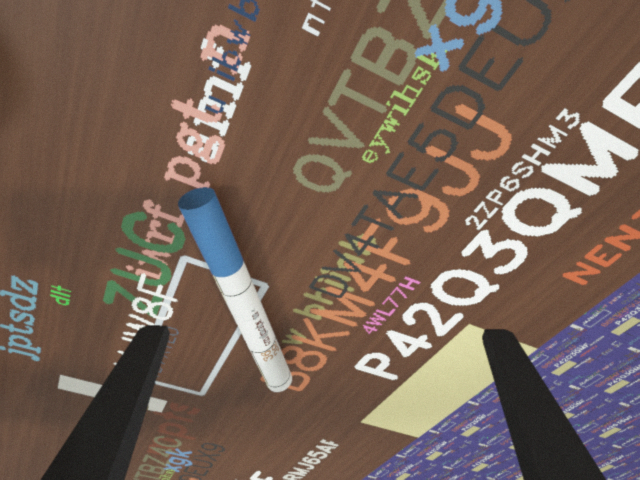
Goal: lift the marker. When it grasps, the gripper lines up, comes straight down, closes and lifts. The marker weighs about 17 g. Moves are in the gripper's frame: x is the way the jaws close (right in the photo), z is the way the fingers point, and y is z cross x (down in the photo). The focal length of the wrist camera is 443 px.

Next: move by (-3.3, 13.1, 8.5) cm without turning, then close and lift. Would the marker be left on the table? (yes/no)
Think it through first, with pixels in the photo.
Open fingertips: (201, 354) and (338, 355)
Their height above the table: 0.4 cm
Way in: clear.
The fingers overlap it by 1.2 cm from their tips.
Width at the pads: 1.6 cm
Once gripped, the pads press on it about 10° from head-on.
Weight: about 17 g
Center of mass: (245, 306), 4.9 cm horizontally from the middle of where it's gripped
The pads can hold that.
Answer: no

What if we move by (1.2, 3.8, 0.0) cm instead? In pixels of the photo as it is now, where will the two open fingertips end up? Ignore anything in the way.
(232, 405) and (493, 408)

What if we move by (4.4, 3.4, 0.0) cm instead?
(333, 399) and (600, 403)

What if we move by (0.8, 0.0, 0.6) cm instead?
(204, 311) and (507, 314)

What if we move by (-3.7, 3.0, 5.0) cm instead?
(127, 274) and (335, 276)

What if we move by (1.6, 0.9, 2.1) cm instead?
(246, 294) and (511, 297)

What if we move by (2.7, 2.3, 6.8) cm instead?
(293, 232) and (492, 234)
